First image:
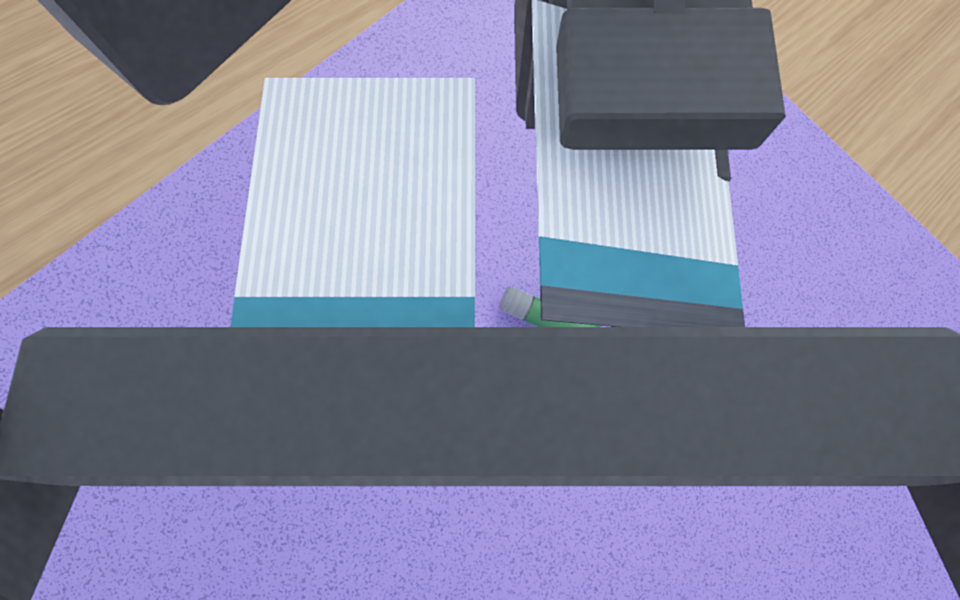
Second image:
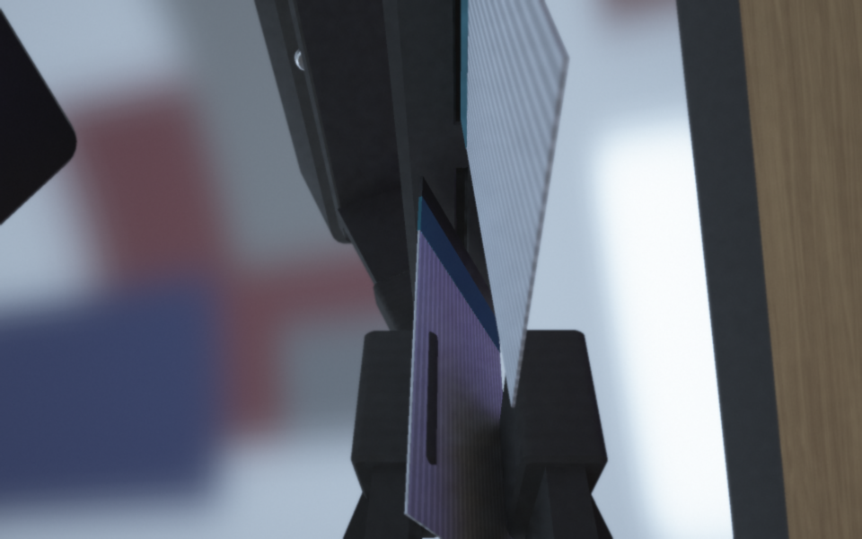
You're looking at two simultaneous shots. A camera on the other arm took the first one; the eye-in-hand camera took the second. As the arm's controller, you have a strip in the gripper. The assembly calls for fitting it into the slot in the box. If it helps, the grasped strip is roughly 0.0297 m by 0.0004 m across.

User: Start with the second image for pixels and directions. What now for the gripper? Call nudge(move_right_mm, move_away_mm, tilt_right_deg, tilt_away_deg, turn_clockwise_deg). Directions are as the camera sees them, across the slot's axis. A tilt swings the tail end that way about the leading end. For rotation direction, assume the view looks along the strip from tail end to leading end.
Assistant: nudge(-0.2, 2.0, 5, 1, 22)

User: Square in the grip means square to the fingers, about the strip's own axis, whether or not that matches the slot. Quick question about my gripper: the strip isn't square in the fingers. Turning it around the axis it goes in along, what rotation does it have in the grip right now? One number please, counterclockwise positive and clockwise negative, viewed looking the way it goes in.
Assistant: 21.9°

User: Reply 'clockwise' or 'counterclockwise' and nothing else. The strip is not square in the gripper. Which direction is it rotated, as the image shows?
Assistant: counterclockwise
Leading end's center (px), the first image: (650, 330)
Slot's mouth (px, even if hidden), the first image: (668, 344)
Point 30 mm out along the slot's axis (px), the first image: (646, 132)
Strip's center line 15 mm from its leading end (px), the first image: (642, 214)
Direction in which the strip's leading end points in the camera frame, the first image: [0.00, 0.97, -0.26]
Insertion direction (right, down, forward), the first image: [0.00, 0.94, -0.34]
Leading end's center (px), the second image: (462, 246)
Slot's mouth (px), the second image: (461, 247)
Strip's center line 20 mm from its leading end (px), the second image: (465, 362)
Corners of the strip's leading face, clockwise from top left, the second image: (422, 181), (425, 180), (495, 299), (492, 299)
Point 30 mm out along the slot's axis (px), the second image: (487, 429)
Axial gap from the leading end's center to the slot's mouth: 1.8 mm
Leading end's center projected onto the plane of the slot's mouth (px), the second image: (461, 238)
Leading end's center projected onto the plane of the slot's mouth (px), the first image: (652, 344)

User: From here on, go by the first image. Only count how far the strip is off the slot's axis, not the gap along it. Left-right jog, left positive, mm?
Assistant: -1.9 mm

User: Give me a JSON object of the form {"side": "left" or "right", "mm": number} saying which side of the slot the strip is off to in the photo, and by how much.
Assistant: {"side": "left", "mm": 1.9}

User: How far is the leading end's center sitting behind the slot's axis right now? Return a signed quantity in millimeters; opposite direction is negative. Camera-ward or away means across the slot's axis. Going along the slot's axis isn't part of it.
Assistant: -0.6

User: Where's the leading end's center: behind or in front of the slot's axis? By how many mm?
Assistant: In front, 0.6 mm
